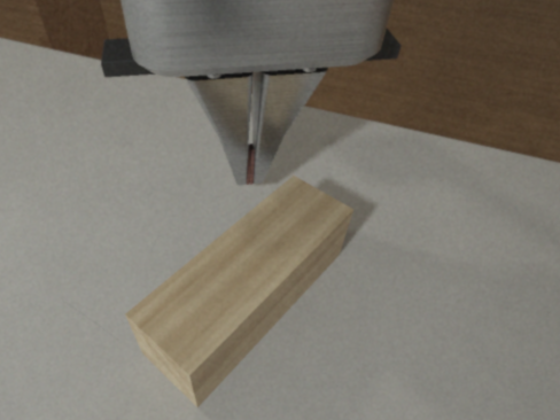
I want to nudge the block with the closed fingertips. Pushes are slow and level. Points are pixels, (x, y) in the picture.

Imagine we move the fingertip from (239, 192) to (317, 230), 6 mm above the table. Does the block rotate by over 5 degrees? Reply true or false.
true
